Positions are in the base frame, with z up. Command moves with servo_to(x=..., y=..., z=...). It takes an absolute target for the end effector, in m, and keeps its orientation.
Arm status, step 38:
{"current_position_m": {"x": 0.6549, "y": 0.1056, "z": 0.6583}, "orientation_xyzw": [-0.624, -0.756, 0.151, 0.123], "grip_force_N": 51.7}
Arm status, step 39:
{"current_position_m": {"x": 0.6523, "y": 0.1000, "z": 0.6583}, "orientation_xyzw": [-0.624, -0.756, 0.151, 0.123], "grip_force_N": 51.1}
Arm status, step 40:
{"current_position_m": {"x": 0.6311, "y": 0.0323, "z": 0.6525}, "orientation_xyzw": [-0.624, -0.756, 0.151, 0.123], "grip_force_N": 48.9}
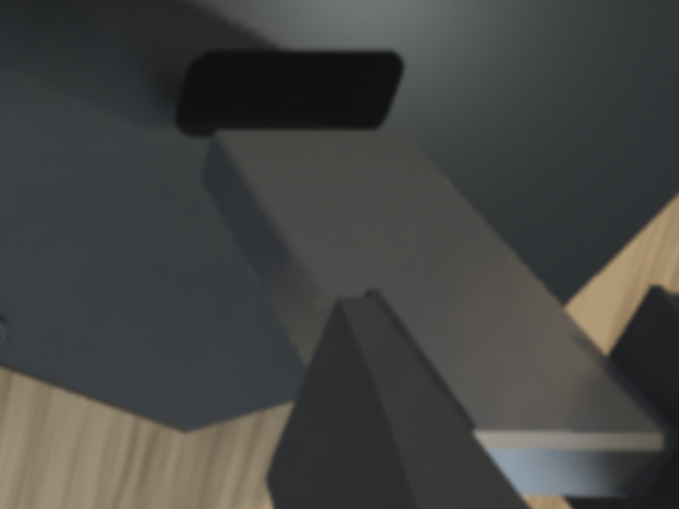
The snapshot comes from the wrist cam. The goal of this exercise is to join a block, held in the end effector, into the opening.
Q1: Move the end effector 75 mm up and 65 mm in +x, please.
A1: servo_to(x=0.6961, y=0.0323, z=0.7275)
